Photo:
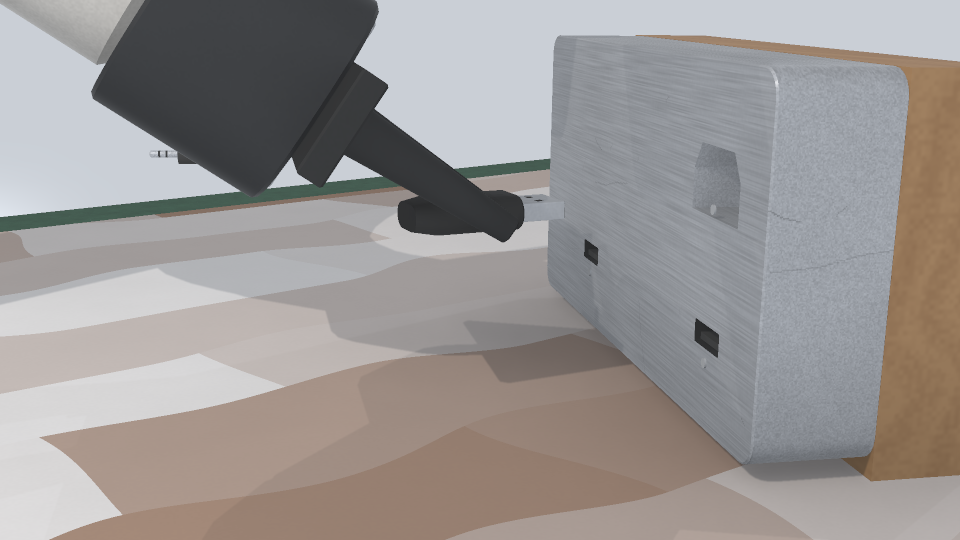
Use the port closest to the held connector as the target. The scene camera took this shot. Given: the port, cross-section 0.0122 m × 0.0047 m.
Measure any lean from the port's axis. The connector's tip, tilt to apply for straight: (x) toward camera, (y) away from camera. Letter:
x
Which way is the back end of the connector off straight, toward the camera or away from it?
Toward the camera, by 13°.
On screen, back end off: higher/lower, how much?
Lower, 3°
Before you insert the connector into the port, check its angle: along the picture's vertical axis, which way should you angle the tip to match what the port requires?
Down
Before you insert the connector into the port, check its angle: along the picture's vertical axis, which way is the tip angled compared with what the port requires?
Up
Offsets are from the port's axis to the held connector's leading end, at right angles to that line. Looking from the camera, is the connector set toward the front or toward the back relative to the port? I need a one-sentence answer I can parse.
It is set toward the front.
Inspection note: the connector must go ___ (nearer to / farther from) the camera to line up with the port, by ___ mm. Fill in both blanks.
Farther from, 1.8 mm
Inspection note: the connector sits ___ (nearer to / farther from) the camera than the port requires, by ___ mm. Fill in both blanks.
Nearer to, 1.8 mm
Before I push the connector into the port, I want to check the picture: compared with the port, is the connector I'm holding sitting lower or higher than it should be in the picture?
higher
